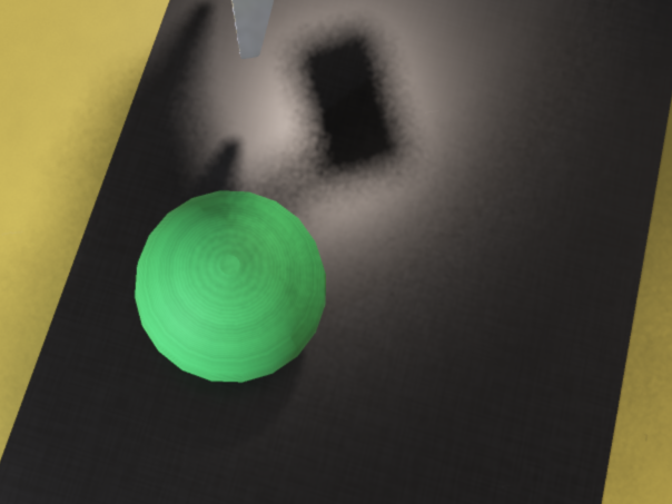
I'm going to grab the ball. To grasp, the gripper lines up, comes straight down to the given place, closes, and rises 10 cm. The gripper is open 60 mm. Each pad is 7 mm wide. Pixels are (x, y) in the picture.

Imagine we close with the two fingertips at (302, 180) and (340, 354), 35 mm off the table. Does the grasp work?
No
